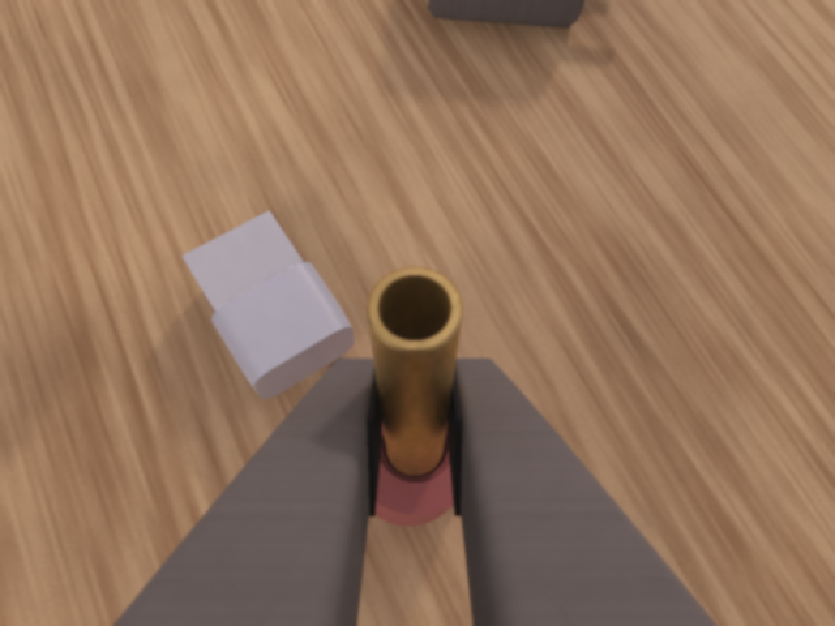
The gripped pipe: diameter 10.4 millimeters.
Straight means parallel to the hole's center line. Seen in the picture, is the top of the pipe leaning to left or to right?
left
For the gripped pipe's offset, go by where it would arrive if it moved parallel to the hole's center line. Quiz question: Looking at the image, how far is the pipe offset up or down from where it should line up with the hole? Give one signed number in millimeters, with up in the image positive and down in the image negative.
-1.1 mm
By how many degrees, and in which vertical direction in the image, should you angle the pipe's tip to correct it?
4° up
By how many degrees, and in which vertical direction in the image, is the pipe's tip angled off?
4° down
